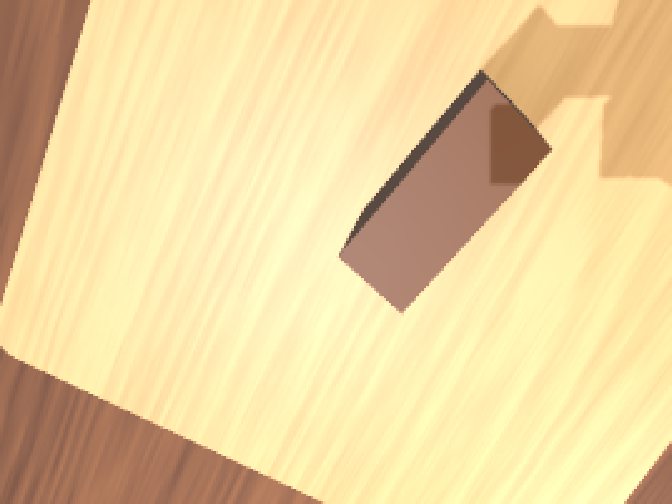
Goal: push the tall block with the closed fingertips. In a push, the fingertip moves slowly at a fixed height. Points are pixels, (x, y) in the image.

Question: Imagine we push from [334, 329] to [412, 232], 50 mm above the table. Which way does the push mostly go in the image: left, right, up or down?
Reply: up

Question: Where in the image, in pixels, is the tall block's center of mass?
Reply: [443, 183]

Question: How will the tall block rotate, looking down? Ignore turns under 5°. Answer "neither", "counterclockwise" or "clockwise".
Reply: neither
